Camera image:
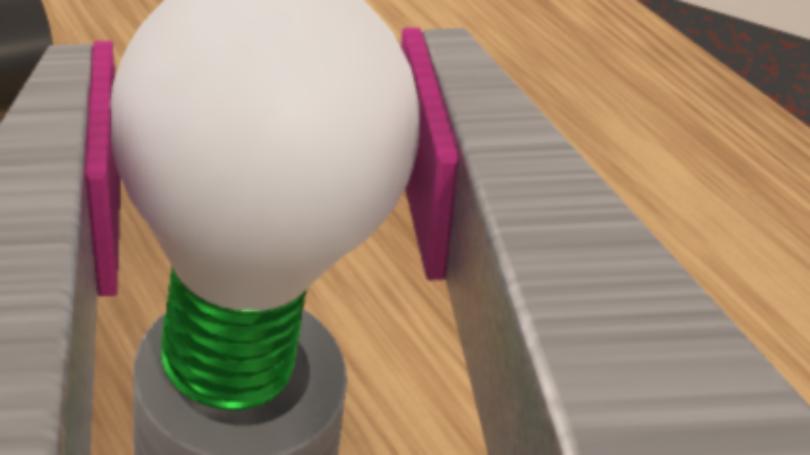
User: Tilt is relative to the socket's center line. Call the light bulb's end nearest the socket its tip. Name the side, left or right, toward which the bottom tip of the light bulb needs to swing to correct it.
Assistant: right
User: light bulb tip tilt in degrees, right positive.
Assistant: -4
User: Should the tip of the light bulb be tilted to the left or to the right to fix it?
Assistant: The tip should be tilted to the right.
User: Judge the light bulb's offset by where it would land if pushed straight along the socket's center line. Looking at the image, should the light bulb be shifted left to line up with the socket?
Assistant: No
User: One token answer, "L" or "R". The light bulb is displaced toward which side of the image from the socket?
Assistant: L
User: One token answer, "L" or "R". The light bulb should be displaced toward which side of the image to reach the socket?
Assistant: R
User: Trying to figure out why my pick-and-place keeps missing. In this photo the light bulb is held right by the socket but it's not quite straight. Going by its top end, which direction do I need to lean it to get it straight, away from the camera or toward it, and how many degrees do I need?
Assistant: Toward the camera, 3°
